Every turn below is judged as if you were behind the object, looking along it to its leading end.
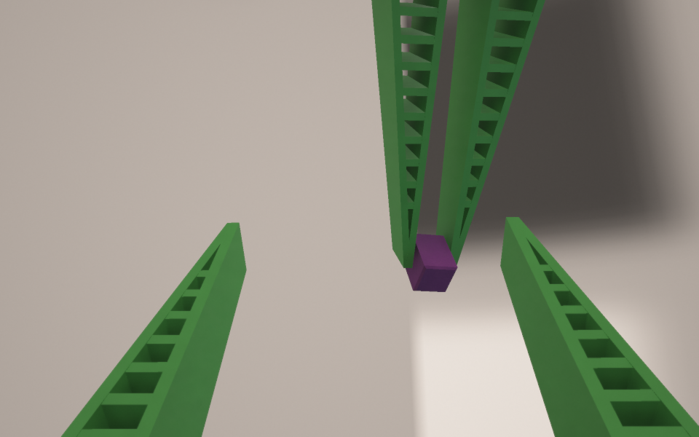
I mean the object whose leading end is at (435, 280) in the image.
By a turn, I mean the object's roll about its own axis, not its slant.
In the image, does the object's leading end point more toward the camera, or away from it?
toward
